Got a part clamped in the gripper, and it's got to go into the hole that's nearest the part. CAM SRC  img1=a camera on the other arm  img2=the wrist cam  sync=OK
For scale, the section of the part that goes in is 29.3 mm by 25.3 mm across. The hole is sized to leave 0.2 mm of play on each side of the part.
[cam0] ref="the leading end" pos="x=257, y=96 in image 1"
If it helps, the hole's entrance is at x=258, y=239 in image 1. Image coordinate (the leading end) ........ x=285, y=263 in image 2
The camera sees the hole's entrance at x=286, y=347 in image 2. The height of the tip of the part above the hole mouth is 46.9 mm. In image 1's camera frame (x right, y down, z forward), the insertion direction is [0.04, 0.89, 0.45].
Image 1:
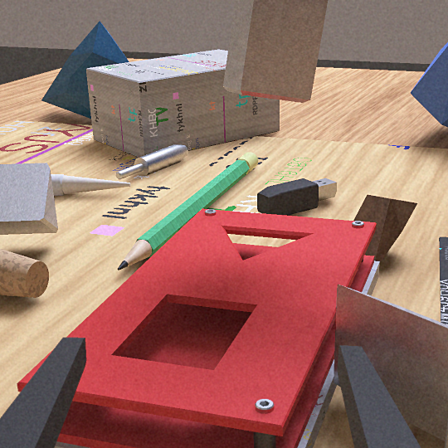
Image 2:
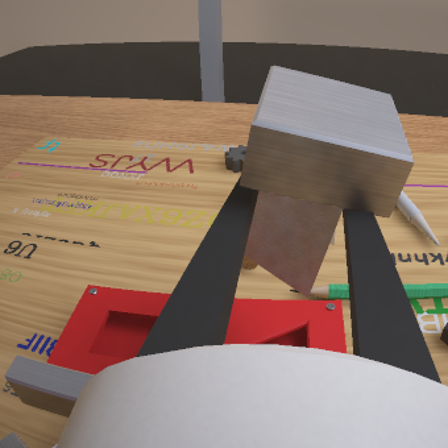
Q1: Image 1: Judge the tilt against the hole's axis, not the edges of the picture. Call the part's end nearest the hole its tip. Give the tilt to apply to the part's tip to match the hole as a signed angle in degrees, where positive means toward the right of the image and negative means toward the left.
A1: +9.9°
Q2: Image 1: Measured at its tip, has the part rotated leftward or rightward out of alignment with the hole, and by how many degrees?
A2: Leftward, 9.9°
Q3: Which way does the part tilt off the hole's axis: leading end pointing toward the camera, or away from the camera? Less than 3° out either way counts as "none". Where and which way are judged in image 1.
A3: toward
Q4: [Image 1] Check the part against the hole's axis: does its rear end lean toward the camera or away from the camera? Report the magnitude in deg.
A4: 10.2° away
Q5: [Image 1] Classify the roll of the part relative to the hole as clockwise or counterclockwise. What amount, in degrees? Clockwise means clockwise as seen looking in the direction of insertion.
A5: 2.0° clockwise
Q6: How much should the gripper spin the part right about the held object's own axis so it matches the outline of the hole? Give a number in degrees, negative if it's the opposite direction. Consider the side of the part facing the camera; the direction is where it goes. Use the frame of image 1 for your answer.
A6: 2.0
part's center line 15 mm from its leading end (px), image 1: x=265, y=45
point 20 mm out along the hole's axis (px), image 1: x=258, y=181
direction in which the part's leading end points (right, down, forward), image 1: [-0.14, 0.95, 0.29]
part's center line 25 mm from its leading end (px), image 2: x=302, y=210
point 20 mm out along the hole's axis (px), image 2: x=286, y=315
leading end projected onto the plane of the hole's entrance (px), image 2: x=286, y=347
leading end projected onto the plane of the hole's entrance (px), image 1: x=259, y=239
